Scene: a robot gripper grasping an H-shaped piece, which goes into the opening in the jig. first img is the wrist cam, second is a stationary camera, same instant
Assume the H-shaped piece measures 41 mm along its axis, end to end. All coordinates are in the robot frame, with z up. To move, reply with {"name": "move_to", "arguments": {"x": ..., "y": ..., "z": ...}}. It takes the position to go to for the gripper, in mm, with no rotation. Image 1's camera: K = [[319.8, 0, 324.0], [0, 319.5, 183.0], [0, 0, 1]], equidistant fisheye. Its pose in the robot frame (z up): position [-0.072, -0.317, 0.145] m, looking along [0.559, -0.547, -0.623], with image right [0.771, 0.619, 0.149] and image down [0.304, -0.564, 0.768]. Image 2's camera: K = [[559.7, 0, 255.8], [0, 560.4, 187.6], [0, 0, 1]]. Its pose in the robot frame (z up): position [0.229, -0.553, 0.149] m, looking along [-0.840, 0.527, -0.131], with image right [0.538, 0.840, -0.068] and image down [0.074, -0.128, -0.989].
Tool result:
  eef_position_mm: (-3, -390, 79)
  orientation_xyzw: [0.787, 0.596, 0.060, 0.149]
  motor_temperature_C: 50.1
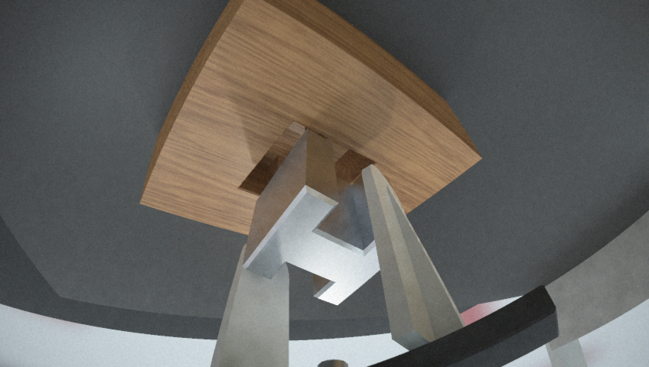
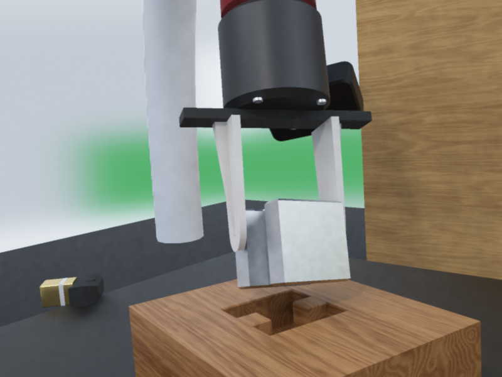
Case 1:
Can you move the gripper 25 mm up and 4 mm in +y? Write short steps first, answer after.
Now at (-3, -390, 79)
Move by (0, 4, 25)
x: -3 + 0 = -3
y: -390 + 4 = -386
z: 79 + 25 = 104
=> {"name": "move_to", "arguments": {"x": -3, "y": -386, "z": 104}}
